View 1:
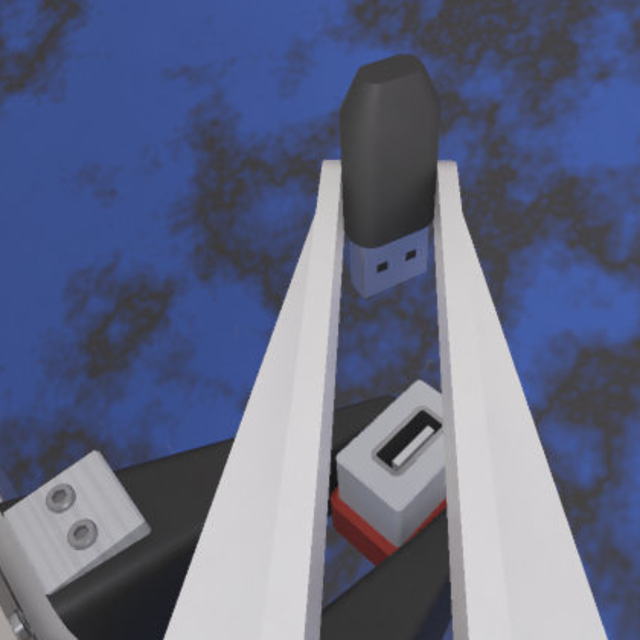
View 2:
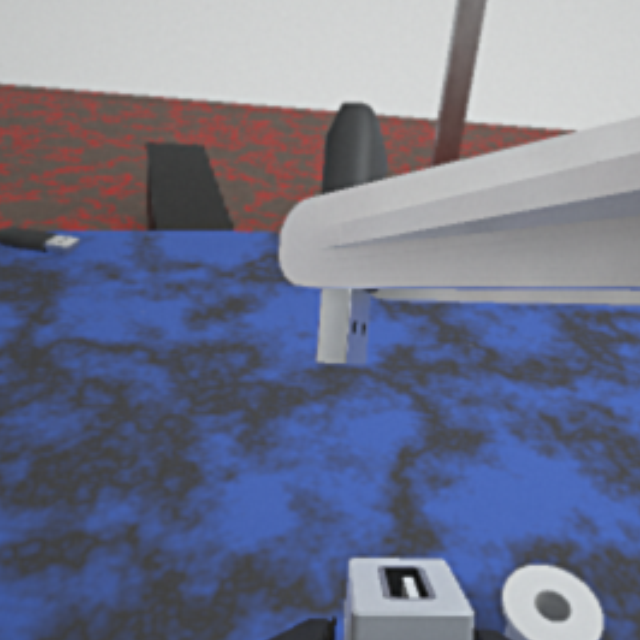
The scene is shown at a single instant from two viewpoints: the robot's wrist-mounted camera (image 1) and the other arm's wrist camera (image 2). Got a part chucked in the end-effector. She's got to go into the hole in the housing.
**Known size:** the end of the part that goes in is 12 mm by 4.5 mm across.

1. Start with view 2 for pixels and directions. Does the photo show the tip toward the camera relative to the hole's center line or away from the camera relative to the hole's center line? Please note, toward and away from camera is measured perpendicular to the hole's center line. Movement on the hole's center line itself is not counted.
Away
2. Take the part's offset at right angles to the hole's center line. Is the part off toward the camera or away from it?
away
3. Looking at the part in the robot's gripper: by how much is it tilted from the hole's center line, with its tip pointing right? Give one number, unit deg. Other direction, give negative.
0
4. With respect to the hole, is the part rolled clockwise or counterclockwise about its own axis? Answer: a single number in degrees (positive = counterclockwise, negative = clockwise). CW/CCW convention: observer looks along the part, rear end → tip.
-17
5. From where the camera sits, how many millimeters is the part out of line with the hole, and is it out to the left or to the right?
11.1 mm, to the left
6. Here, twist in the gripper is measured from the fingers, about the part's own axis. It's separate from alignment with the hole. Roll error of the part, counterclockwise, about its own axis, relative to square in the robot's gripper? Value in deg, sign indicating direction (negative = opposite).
31
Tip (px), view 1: (389, 276)
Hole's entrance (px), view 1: (409, 439)
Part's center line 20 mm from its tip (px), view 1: (389, 184)
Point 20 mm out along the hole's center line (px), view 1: (412, 370)
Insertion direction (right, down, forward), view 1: [-0.02, 0.75, 0.66]
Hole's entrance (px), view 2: (405, 581)
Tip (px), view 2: (342, 365)
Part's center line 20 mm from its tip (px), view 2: (351, 236)
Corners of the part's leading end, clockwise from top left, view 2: (315, 363), (339, 364), (366, 366), (345, 365)
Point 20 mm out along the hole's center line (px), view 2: (413, 435)
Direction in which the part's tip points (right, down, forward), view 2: [-0.05, 0.99, -0.13]
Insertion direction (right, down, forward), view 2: [-0.05, 0.99, -0.13]
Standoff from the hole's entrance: 29.5 mm
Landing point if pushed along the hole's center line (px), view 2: (328, 567)
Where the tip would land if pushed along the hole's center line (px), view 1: (388, 384)
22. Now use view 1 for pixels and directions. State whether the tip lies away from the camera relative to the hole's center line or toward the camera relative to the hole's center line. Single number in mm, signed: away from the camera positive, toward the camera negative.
11.7
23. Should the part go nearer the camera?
Yes
